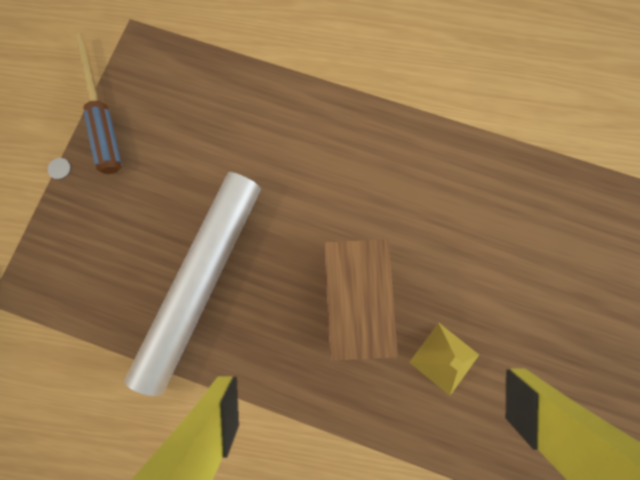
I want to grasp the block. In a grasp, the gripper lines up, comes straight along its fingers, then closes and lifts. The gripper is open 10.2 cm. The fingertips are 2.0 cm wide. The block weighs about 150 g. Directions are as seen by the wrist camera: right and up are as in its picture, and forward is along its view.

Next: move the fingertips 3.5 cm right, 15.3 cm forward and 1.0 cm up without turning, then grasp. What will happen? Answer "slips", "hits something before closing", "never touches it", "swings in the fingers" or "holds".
holds

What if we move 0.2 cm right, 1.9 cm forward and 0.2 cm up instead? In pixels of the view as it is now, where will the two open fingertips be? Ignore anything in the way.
(252, 377) and (487, 371)

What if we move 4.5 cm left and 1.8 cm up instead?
(121, 354) and (387, 346)
